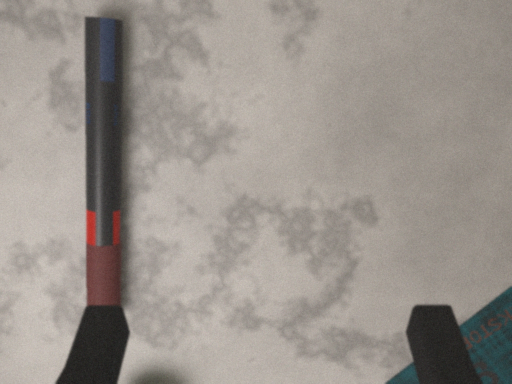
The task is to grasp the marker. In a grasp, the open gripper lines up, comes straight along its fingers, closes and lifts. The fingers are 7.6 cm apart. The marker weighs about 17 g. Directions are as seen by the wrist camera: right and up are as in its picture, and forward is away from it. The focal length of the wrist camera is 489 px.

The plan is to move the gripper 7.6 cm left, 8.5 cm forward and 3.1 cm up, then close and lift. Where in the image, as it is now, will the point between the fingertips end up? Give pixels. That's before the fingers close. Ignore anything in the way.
(91, 198)

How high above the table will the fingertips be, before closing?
1.8 cm

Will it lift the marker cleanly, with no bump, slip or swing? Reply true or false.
false

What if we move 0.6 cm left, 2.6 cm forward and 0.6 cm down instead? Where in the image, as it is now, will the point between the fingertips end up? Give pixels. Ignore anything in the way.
(247, 318)

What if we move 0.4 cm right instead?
(283, 319)

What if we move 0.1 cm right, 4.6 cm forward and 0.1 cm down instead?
(266, 287)

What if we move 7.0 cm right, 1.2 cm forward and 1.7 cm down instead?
(502, 368)

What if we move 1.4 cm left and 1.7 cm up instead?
(216, 257)

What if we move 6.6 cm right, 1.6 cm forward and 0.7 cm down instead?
(484, 326)

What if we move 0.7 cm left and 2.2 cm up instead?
(240, 236)
